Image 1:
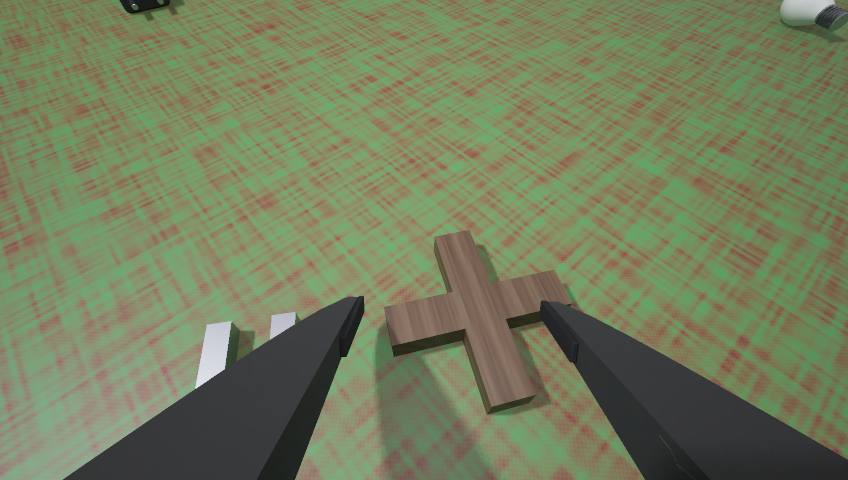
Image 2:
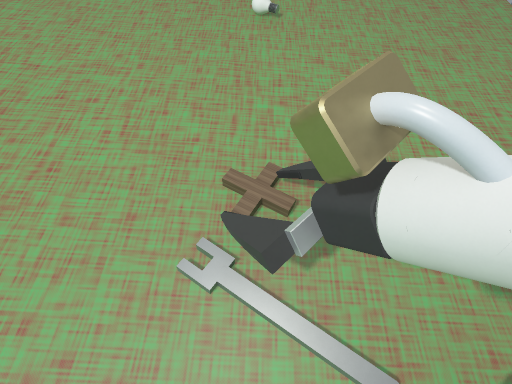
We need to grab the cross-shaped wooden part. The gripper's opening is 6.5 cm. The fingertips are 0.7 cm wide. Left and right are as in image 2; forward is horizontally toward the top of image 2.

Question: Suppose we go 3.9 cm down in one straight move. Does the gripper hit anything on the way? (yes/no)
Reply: yes
